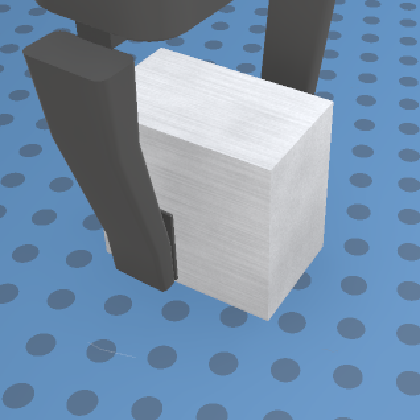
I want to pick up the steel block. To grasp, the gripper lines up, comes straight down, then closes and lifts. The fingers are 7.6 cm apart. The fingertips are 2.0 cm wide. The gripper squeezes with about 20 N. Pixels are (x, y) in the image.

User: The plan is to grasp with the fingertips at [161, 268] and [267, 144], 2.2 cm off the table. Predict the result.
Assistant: It's held firmly, and lifts cleanly.
